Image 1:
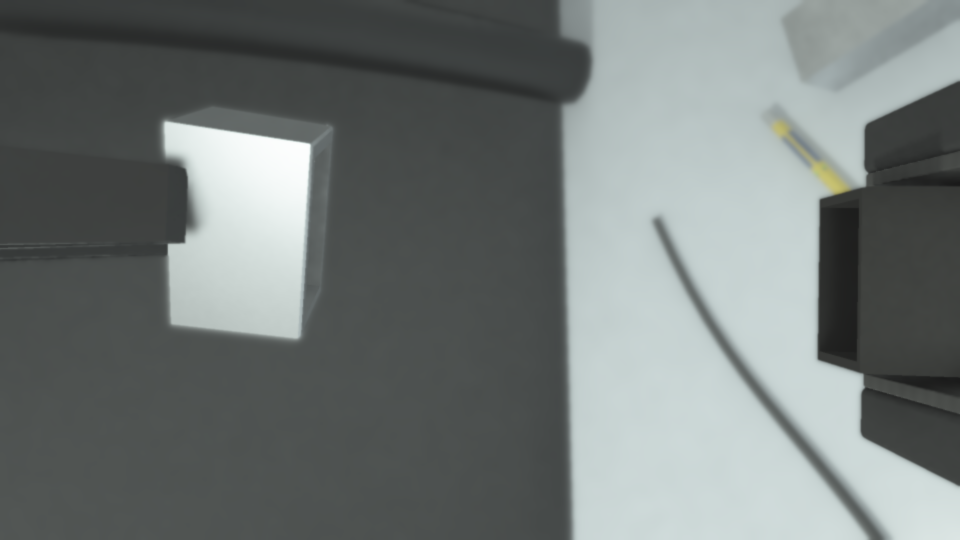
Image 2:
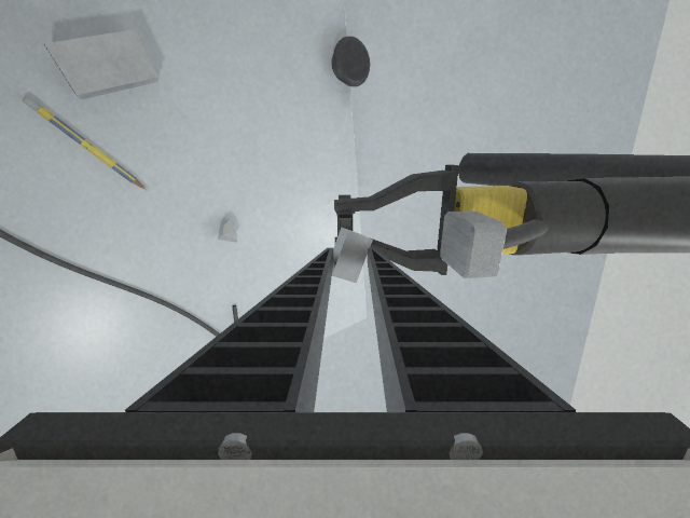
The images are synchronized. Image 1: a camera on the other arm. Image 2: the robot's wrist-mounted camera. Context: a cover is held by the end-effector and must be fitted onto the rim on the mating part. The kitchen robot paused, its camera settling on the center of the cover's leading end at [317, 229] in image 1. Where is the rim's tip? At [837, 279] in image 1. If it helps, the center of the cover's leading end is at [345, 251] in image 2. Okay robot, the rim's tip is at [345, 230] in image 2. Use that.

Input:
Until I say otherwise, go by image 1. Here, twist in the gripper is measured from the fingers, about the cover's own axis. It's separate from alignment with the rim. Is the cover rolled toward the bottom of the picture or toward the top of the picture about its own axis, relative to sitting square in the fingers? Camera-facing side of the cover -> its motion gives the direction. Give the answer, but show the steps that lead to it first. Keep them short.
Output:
Across its leading end, its midline runs from [311, 314] to [324, 134]
Square in the fingers, that would run from [305, 323] to [330, 135]
So it's rolled about 21° toward the bottom of the picture
So: down
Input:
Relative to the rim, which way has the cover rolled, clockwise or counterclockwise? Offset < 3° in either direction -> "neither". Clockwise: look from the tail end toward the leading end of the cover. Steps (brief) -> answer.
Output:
Across its leading end, its midline runs from [311, 314] to [324, 134]
Matched to the rim, that would run from [304, 324] to [330, 135]
So it's rolled about 22° clockwise
So: clockwise
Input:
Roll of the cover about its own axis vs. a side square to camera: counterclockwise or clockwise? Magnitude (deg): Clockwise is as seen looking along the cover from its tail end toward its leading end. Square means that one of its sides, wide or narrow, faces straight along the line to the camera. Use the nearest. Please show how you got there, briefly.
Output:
Across its leading end, its midline runs from [311, 314] to [324, 134]
Square to the camera, that would run from [305, 323] to [330, 134]
So it's rolled about 20° clockwise
So: 20° clockwise
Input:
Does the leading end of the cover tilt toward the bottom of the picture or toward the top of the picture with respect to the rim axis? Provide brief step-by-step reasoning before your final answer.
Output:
Leading end at [317, 229]
10 mm back along its center line: [237, 218]
If it were straight, that would be at [244, 229]
The difference has a component of 9.6 px toward the top of the picture
At about 7.72 px/mm, that's 9.6 / 7.72 = 1.2 mm
Its tail end leans asin(1.2 / 10) = 7° that way, so its leading end points toward the bottom of the picture
So: down
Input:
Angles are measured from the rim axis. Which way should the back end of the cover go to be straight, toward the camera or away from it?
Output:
Away from the camera, by 14°.
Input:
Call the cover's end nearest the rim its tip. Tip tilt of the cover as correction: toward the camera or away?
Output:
As correction, the tip should be tilted 14° toward the camera.
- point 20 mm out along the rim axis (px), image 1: [661, 276]
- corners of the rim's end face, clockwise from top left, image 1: [819, 198], [862, 186], [859, 373], [816, 360]
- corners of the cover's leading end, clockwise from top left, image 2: [341, 226], [363, 235], [348, 275], [326, 268]
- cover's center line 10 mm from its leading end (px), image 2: [349, 255]
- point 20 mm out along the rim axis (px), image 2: [345, 238]
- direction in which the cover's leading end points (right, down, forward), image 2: [-0.26, -0.20, 0.94]
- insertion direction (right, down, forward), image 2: [-0.02, -0.32, 0.95]
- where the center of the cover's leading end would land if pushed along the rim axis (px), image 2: [344, 224]
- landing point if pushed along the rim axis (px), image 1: [837, 234]
